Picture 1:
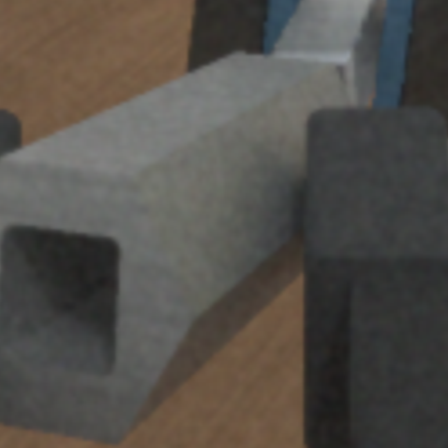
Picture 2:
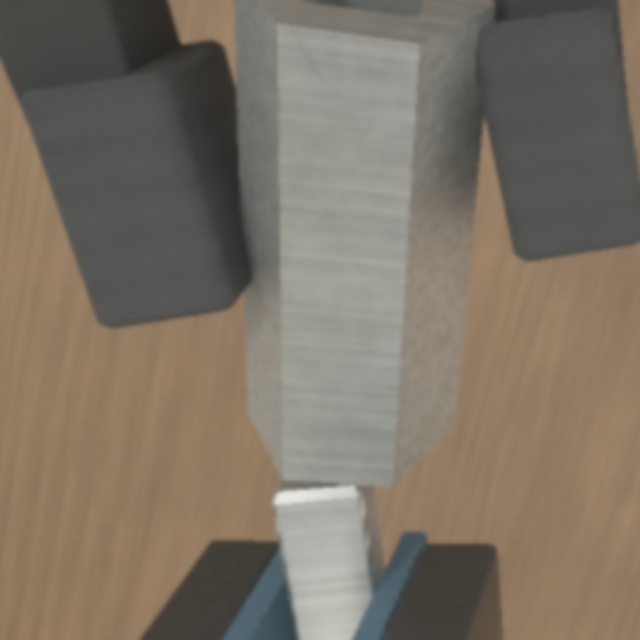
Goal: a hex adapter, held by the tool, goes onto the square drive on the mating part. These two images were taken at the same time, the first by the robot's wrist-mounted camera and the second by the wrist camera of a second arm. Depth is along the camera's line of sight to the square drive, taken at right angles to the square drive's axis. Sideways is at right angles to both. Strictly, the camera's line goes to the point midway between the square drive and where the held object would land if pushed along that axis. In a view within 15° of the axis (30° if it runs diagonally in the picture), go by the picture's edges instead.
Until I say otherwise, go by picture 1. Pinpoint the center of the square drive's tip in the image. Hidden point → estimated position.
(311, 98)
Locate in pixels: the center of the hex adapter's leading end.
(281, 149)
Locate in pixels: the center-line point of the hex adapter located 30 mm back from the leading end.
(106, 265)
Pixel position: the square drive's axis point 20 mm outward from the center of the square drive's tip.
(261, 212)
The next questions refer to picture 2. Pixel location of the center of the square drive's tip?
(320, 467)
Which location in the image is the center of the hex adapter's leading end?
(352, 423)
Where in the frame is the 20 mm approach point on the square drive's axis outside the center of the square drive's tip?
(282, 225)
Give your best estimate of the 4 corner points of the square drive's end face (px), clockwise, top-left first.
(287, 448), (361, 442), (355, 486), (277, 493)
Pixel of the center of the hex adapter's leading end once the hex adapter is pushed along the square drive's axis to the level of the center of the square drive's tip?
(354, 439)
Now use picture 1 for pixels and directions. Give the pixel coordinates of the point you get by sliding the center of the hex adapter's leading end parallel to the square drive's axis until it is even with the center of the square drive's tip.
(285, 141)
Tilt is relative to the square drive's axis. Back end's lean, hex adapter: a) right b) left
b
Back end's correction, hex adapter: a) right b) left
a
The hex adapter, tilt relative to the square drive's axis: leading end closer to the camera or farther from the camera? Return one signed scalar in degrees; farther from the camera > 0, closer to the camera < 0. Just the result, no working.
4
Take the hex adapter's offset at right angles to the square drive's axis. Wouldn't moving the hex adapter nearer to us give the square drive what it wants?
Yes
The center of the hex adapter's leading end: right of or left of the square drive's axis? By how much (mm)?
Left, 0.5 mm
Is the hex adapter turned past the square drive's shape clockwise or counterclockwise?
clockwise
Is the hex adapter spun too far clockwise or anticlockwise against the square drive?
clockwise
